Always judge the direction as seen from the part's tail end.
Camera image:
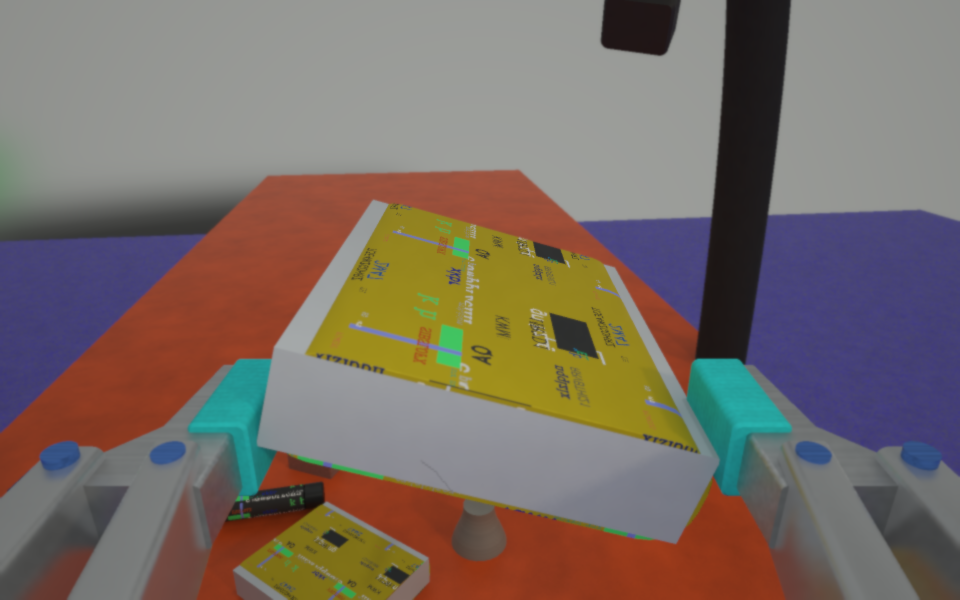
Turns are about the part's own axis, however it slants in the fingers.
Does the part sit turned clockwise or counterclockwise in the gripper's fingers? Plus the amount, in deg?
Clockwise, 16°
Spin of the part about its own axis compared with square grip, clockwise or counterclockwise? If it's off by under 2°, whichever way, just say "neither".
Clockwise
